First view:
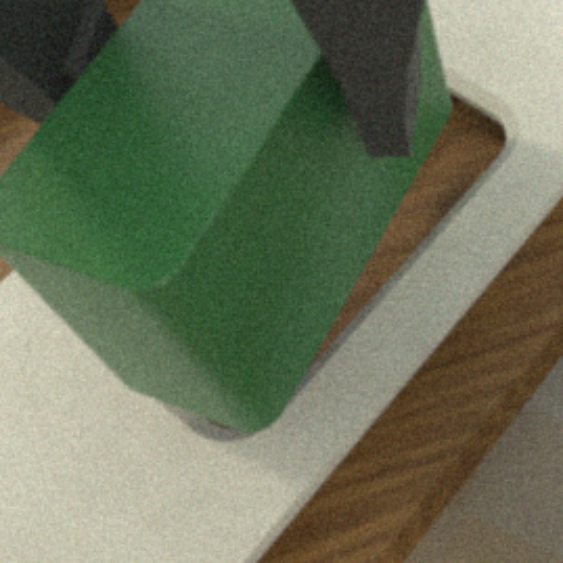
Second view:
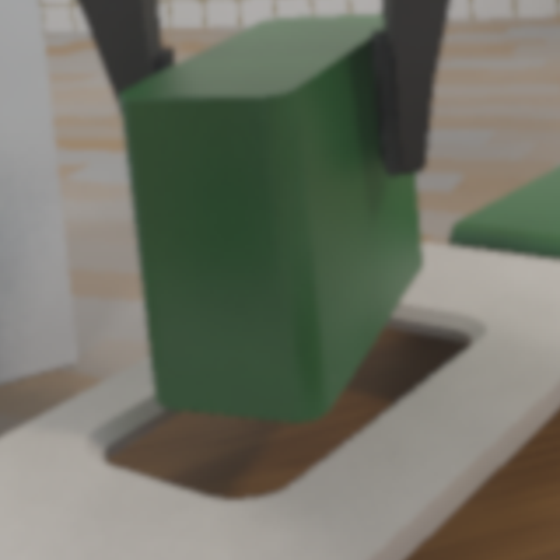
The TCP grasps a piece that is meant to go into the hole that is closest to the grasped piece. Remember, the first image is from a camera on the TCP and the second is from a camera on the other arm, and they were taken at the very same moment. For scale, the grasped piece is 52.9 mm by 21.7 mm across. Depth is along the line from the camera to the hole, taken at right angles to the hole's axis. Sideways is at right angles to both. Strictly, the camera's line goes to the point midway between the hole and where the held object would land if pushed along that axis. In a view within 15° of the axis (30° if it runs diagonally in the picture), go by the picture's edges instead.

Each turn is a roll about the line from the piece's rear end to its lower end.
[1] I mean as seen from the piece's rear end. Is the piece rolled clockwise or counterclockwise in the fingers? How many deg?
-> Clockwise, 20°
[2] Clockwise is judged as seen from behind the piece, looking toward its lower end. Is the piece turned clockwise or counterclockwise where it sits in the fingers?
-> Clockwise
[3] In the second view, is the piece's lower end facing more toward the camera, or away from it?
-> Away
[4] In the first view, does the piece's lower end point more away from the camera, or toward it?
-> Away
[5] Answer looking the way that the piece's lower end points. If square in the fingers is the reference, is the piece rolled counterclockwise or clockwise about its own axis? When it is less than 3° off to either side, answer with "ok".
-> Clockwise
